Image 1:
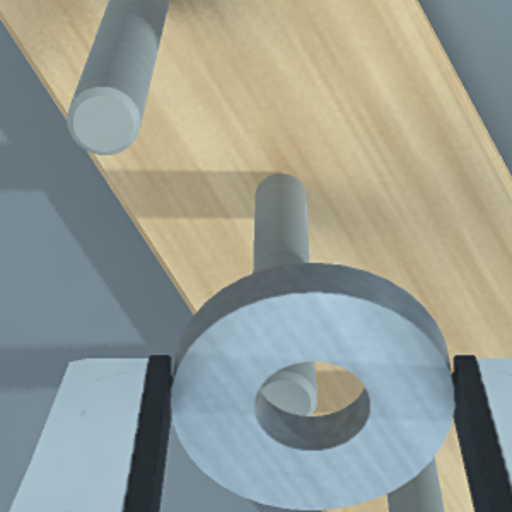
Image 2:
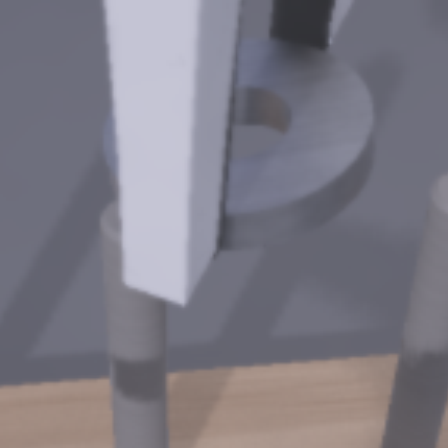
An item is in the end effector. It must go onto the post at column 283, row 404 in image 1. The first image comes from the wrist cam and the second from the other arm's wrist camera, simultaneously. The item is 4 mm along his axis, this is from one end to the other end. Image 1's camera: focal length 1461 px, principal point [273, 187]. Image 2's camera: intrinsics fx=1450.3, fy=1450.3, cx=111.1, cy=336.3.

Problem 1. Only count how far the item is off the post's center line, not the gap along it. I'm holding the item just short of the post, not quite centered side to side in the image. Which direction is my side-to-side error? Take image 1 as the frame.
Rightward.

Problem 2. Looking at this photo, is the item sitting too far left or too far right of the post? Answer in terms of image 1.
It's sitting too far right.

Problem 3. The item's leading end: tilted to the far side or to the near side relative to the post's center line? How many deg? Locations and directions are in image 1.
Near side, 9 degrees

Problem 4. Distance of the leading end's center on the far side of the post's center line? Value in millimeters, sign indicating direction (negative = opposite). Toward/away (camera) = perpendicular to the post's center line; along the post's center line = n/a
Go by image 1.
-11.7

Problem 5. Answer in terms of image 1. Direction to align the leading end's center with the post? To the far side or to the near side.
Far side

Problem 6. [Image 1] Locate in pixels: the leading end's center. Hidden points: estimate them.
[311, 373]

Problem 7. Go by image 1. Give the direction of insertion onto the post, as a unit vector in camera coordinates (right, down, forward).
[0.00, -0.40, 0.92]

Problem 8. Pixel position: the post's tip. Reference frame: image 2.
[133, 215]

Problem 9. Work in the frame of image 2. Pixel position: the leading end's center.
[241, 159]

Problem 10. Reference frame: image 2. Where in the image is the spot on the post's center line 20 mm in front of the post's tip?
[127, 58]

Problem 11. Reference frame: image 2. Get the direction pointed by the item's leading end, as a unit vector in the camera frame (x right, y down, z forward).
[0.17, 0.67, 0.72]

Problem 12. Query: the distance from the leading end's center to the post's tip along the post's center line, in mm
14.2 mm

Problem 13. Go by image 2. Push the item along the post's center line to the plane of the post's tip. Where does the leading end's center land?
[236, 267]

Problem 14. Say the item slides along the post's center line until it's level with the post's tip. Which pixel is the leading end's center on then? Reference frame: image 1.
[308, 294]

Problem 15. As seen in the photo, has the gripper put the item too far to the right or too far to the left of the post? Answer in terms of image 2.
It has put it too far to the right.
